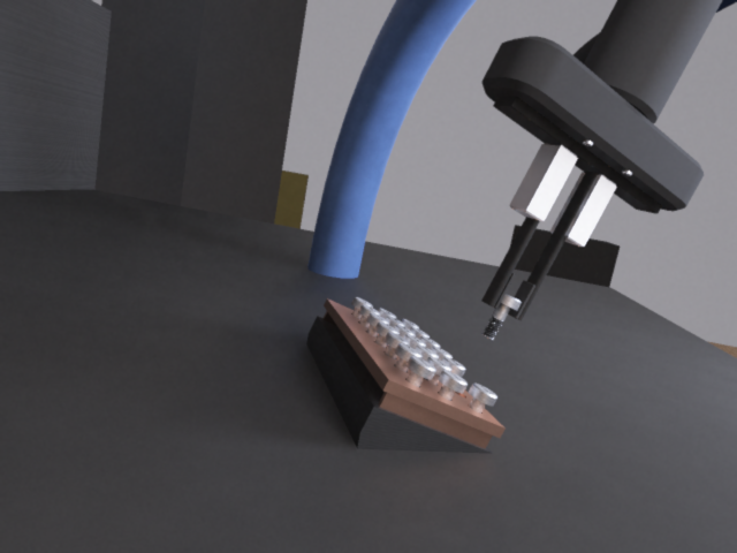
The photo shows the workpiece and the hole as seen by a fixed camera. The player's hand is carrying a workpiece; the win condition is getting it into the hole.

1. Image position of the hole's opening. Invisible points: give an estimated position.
[459, 393]
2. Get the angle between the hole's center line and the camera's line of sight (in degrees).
80°
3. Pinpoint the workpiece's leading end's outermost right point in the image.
[493, 340]
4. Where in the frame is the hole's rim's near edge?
[459, 394]
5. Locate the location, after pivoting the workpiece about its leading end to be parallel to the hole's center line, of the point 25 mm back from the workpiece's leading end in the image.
[507, 299]
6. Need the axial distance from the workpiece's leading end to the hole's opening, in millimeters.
36.6 mm
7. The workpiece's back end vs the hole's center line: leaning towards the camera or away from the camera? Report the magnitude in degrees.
0°
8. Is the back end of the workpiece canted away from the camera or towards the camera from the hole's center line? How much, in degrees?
0°
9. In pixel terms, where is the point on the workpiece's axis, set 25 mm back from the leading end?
[507, 299]
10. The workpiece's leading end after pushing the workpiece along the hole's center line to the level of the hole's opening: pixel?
[457, 392]
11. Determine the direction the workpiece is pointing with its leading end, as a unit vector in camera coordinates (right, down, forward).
[-0.45, 0.89, 0.08]
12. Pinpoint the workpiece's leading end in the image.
[487, 337]
